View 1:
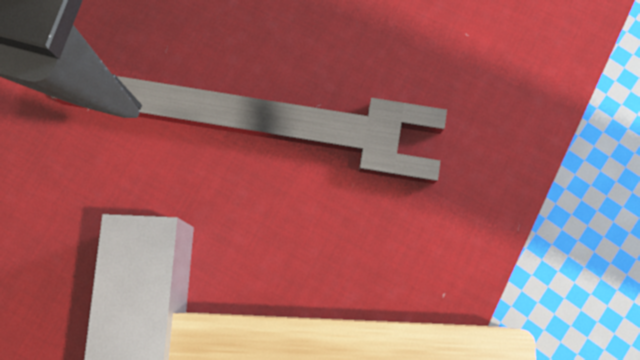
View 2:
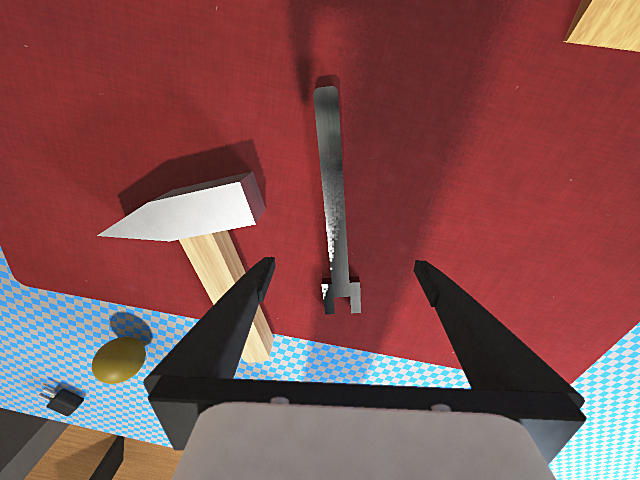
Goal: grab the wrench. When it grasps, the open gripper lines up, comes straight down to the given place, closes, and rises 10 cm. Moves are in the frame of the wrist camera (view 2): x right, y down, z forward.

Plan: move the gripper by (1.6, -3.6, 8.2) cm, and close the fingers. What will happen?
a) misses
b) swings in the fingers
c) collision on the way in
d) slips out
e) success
e
